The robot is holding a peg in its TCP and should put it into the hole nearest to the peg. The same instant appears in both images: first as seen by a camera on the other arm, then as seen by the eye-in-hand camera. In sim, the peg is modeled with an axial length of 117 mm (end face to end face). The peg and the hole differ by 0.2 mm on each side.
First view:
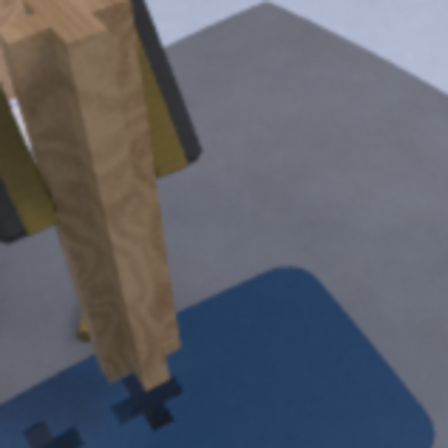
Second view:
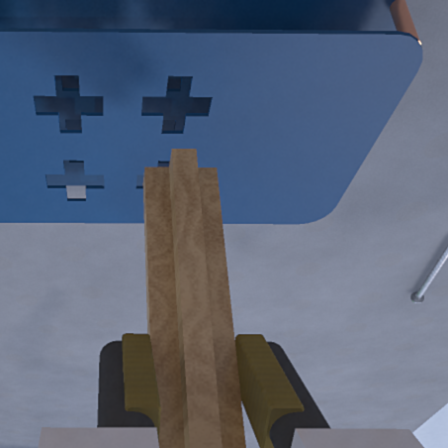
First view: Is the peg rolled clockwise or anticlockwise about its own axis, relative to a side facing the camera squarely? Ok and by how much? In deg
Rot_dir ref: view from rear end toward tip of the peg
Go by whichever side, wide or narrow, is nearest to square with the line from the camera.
Anticlockwise, 16.0°

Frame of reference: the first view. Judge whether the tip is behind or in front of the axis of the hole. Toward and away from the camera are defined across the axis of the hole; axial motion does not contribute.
In front

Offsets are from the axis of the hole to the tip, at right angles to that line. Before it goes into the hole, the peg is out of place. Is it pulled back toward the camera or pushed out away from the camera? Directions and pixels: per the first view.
Pulled back

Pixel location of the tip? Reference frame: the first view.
(139,356)

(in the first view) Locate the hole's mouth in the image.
(147,399)

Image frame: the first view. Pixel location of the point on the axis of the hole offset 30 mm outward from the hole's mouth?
(135,348)

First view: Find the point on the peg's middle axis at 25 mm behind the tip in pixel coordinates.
(127,306)

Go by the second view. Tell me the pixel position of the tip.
(179,175)

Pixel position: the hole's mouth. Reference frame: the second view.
(176,106)

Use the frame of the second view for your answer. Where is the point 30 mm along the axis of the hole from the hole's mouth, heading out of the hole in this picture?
(180,171)

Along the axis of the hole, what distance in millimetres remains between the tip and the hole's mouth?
29.3 mm

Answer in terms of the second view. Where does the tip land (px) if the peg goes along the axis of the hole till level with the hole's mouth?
(175,113)

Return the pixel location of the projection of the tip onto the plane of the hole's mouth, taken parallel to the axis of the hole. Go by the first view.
(151,405)
